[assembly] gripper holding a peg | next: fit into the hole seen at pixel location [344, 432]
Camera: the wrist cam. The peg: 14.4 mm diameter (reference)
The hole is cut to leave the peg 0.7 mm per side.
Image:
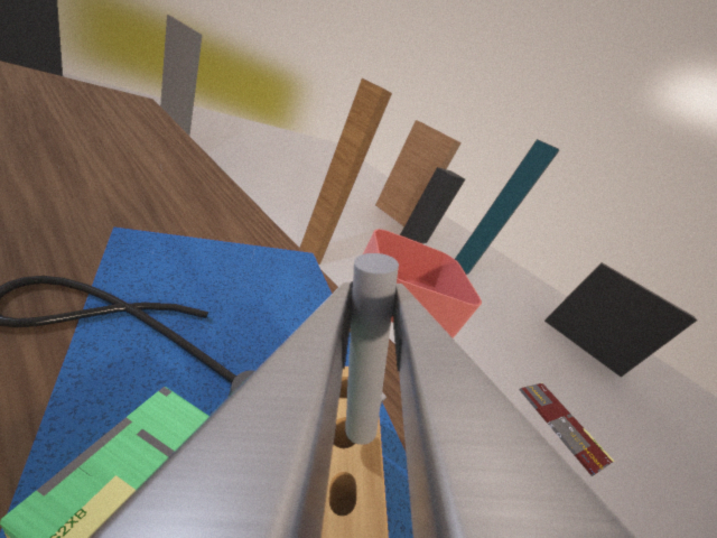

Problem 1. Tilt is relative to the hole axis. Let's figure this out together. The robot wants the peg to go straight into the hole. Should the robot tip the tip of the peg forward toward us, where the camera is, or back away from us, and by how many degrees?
Back away from us, 3 degrees.

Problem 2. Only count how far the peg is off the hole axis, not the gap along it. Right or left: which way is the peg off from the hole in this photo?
It's off to the right.

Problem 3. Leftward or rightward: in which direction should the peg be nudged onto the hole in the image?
Leftward

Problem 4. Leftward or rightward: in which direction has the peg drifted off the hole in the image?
Rightward

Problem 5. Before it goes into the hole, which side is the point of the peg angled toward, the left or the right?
It's angled toward the left.

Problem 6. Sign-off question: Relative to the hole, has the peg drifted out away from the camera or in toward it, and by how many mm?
In toward the camera, 5.9 mm
